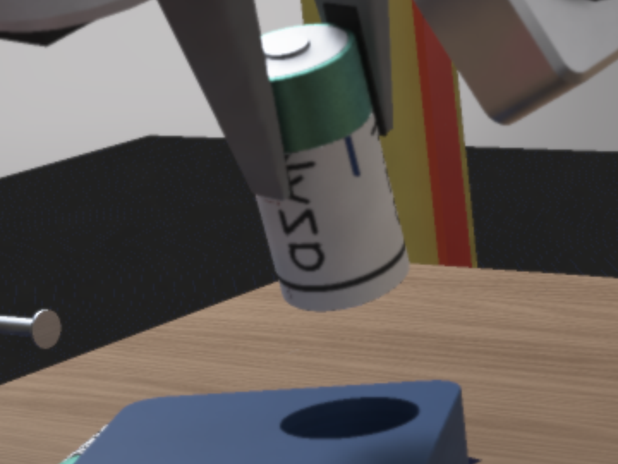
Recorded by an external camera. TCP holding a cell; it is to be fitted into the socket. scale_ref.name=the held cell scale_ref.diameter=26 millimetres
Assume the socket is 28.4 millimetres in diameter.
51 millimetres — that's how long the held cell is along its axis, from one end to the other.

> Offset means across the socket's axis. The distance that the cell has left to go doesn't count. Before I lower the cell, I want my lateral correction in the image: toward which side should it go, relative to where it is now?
The left.
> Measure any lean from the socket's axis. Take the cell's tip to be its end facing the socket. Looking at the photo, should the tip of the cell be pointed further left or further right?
It should be pointed further left.
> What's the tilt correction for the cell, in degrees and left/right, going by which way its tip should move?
7° left
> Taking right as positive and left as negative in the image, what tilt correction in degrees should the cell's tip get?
-7°
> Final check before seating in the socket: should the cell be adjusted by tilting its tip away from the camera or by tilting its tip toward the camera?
It should be adjusted by tilting its tip 13° toward the camera.
